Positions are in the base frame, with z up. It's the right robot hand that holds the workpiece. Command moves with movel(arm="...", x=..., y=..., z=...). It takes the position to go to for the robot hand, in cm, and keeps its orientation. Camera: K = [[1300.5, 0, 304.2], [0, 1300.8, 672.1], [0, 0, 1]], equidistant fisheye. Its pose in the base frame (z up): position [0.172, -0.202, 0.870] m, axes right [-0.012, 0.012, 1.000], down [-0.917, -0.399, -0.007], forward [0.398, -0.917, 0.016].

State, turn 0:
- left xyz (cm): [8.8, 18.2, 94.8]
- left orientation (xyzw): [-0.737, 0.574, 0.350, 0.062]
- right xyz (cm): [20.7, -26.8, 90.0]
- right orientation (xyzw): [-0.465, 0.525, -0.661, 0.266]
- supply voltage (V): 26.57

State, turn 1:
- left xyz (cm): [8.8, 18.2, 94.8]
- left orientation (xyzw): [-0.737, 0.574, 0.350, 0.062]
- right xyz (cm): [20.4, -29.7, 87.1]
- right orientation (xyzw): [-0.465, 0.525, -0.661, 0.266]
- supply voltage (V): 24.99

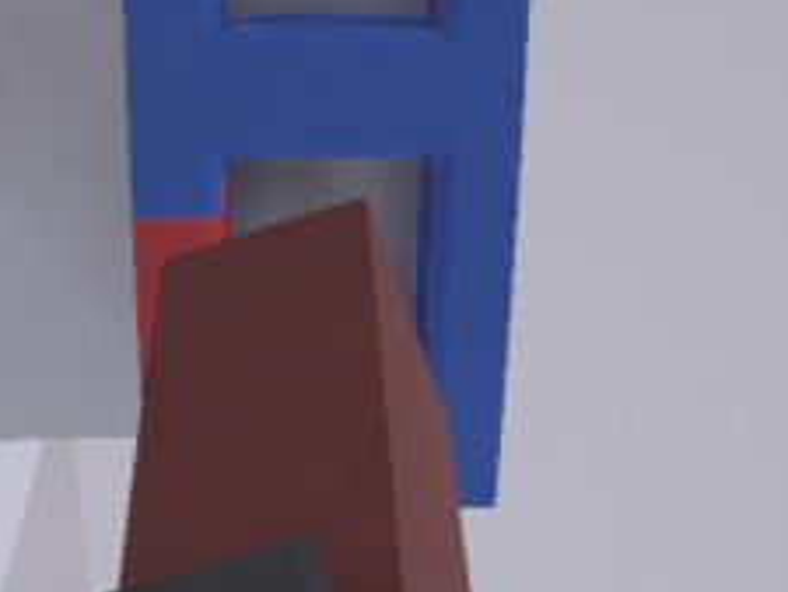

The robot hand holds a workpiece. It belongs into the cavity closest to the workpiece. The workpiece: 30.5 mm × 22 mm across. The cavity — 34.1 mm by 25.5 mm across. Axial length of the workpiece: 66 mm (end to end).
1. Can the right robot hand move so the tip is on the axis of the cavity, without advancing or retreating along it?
movel(arm="right", x=20.3, y=-29.8, z=87.4)

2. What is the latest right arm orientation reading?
[-0.465, 0.525, -0.661, 0.266]
